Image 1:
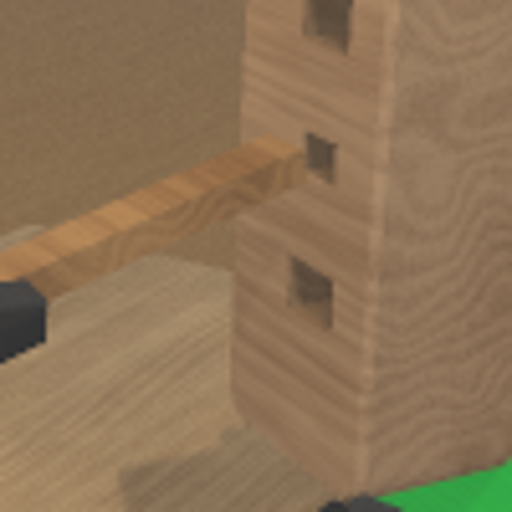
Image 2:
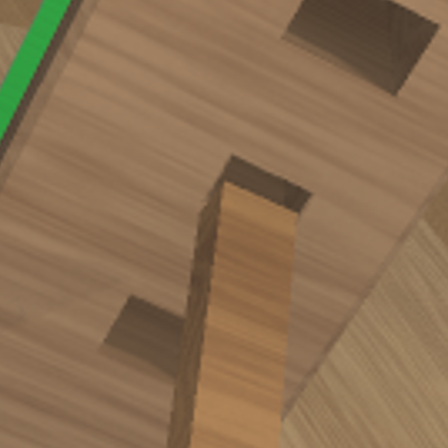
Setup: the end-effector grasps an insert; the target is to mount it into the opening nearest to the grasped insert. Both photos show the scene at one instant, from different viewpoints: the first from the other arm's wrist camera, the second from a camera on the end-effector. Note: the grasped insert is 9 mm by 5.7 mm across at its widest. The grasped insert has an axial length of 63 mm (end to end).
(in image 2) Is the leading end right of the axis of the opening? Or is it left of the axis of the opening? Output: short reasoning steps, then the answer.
Leading end at [248, 213], opening at [258, 199]
Gap along the axis ≈ 4.8 mm
Pushed straight in, it lands at [250, 192]
Its miss has a component of 8.6 px left
Scale that way ≈ 8.95 px/mm
Offset = 8.6 / 8.95 = 1.0 mm
Answer: left
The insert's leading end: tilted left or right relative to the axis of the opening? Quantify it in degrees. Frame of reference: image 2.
right, 1 degree
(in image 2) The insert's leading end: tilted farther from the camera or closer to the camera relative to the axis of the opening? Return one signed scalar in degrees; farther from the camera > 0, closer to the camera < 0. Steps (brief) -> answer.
Leading end at [248, 213]
30 mm back along its center line: [224, 429]
If it were straight, that would be at [235, 369]
The difference has a component of 68.1 px farther from the camera
At about 8.58 px/mm, that's 68.1 / 8.58 = 7.9 mm
Its back end leans asin(7.9 / 30) = 15° that way, so its leading end points closer to the camera
Answer: -15
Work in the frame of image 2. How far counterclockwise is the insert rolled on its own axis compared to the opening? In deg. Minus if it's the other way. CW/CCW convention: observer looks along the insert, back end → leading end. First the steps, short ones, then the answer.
Across its leading end, its midline runs from [211, 196] to [284, 228]
Matched to the opening, that would run from [211, 197] to [284, 228]
So it's rolled about 2° clockwise
Answer: -2
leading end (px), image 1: [288, 157]
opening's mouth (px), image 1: [317, 158]
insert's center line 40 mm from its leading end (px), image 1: [71, 255]
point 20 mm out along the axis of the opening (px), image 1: [205, 171]
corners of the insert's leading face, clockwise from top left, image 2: [224, 180], [297, 213], [271, 244], [199, 212]
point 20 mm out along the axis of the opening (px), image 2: [251, 293]
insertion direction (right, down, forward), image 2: [0.01, -0.51, 0.86]
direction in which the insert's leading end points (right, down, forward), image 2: [0.05, -0.72, 0.69]
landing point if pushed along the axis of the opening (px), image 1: [313, 154]
